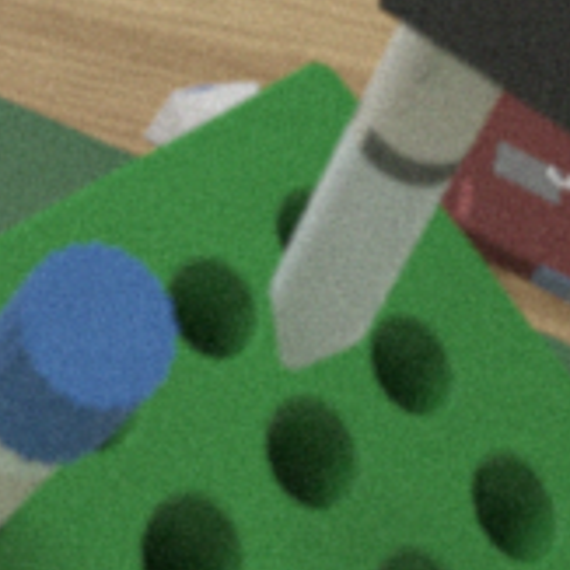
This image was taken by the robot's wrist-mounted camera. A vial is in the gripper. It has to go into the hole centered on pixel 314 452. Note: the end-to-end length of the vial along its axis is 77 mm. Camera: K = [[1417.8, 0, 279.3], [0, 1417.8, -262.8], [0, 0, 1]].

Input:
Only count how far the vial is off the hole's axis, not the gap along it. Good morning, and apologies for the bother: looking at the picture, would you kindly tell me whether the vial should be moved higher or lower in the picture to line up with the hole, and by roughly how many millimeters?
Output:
Lower, by 9.7 mm
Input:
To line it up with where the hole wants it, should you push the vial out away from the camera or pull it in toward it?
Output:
Push out
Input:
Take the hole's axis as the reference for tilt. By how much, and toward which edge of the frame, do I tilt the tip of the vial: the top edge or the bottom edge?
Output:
13° toward the top edge
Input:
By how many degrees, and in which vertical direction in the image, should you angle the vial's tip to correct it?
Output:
13° up
